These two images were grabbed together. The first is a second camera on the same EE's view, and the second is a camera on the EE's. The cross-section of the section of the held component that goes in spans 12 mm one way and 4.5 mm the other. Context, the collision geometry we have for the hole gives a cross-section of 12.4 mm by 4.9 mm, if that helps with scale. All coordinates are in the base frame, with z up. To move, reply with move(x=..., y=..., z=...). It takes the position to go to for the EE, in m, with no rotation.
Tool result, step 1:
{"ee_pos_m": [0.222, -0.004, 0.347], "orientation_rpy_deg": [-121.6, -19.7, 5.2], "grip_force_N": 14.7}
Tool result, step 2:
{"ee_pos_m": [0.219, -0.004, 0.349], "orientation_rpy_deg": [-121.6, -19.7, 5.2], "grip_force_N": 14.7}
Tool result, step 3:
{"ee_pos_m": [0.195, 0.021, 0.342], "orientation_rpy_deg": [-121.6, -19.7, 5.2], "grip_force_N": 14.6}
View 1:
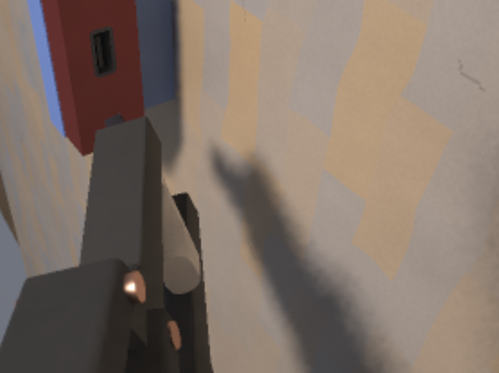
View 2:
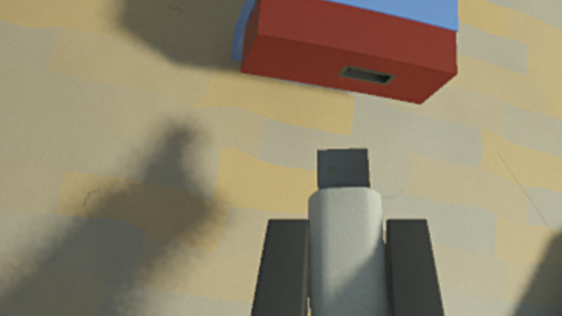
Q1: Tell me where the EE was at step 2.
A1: [0.219, -0.004, 0.349]
